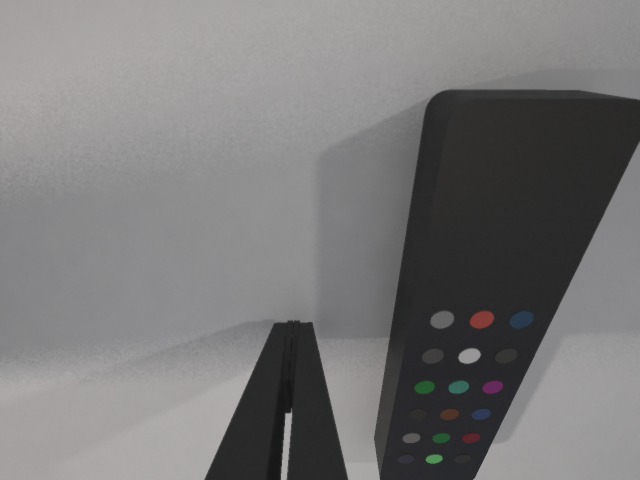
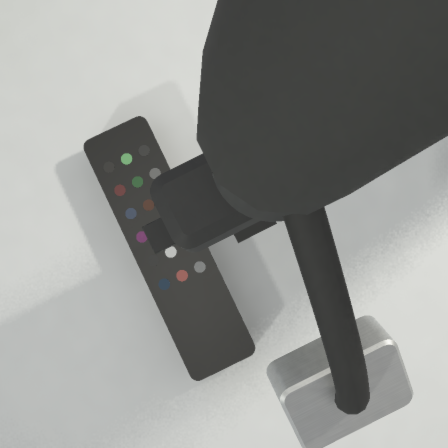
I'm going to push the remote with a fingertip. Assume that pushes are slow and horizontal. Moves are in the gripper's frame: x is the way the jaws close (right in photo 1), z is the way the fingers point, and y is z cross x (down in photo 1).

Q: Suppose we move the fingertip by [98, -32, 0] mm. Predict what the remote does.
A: It slides, and turns clockwise by about 40° (seen from above).
